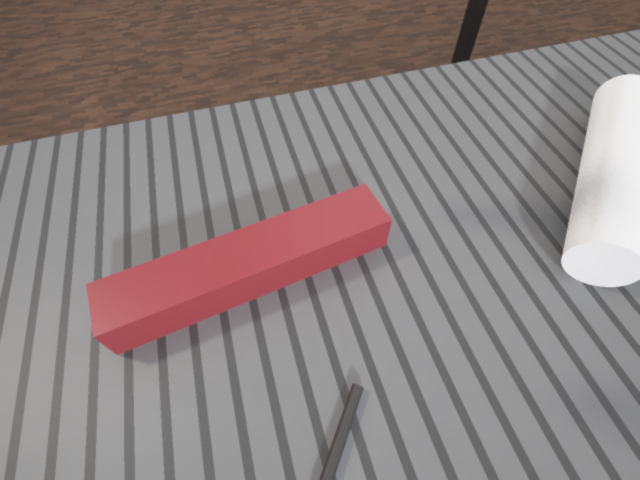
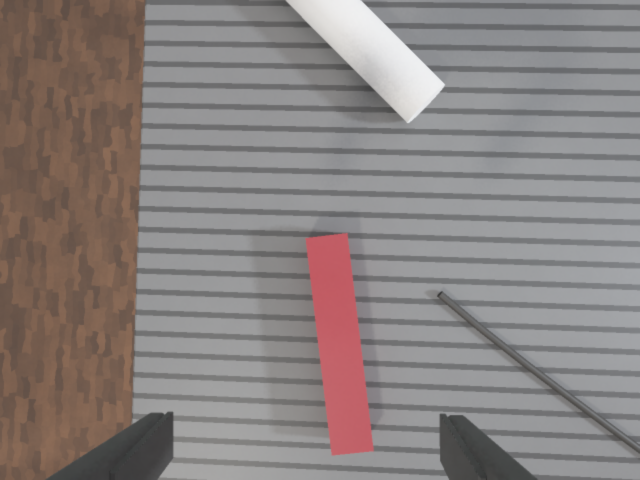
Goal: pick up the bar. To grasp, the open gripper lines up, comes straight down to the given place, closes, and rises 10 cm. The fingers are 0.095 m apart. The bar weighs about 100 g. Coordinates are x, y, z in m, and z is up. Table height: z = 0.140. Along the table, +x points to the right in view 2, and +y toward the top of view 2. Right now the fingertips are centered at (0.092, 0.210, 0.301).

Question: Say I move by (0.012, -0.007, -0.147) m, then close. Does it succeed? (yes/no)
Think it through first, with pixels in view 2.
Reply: Open fingertips: (270, 345) and (400, 345)
Their height above the table: 0.014 m
Way in: clear.
The fingers overlap it by 0.011 m from their tips.
Width at the pads: 0.031 m
Once gripped, the pads press on it about 5° from head-on.
Weight: about 100 g
Center of mass: (339, 339), 0.003 m horizontally from the middle of where it's gripped
The pads can hold that.
Answer: yes

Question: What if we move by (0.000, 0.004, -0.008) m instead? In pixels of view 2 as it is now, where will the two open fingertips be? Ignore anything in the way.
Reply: (182, 413) and (433, 415)

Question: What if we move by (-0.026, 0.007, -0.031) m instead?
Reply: (143, 383) and (358, 385)

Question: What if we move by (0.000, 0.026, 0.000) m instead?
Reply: (174, 362) and (439, 363)

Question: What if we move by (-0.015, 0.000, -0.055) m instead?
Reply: (188, 379) and (377, 380)
